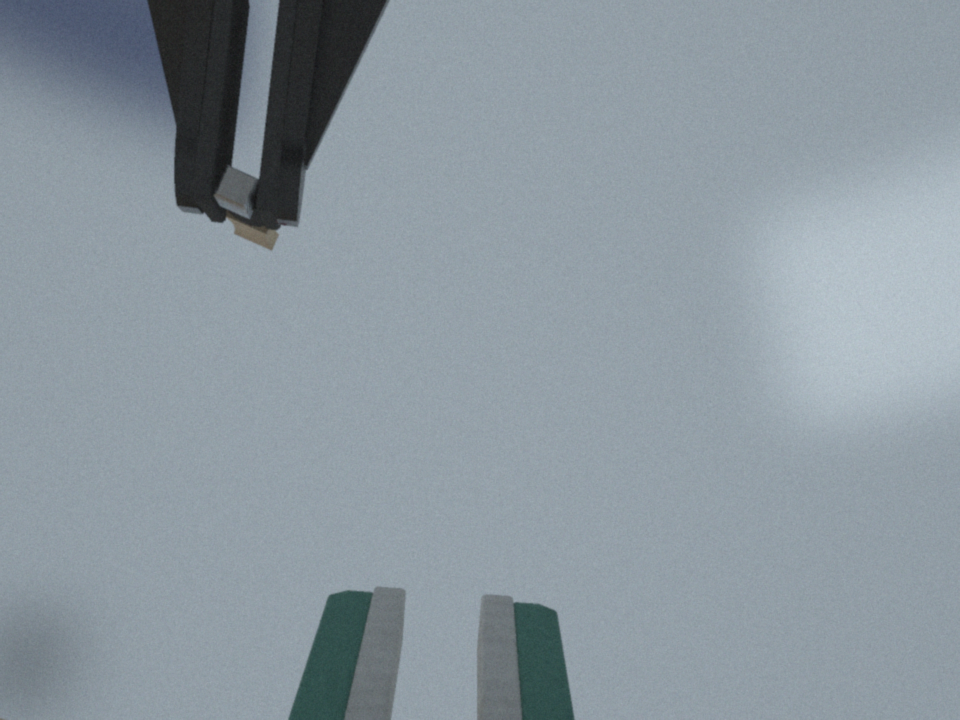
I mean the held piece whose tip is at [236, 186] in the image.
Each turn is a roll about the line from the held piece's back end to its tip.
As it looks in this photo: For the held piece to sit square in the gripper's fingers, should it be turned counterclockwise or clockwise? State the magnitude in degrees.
17° counterclockwise
